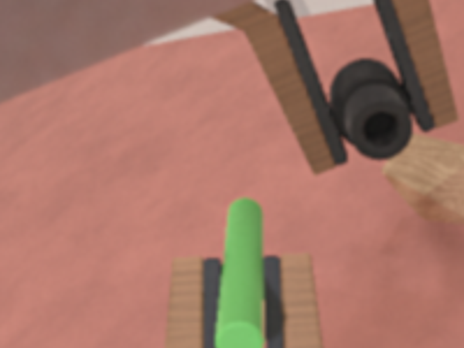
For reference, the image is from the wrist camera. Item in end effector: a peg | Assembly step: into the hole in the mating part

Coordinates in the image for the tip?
[245, 213]

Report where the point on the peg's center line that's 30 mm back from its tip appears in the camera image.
[241, 304]

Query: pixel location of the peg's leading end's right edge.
[262, 210]

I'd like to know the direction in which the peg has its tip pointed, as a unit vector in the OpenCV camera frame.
[-0.04, -0.45, 0.89]

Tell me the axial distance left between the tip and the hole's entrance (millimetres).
4.1 mm

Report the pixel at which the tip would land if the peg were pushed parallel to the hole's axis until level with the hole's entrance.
[246, 203]

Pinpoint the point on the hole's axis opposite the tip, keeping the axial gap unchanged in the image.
[385, 138]

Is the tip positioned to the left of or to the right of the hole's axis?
Left

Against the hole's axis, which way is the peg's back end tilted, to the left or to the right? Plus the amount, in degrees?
0°

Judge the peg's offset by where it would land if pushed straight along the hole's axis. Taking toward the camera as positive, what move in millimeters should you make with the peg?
8.1 mm

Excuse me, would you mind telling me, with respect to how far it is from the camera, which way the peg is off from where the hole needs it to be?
Too far from the camera

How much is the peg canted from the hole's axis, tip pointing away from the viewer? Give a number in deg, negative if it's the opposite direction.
0
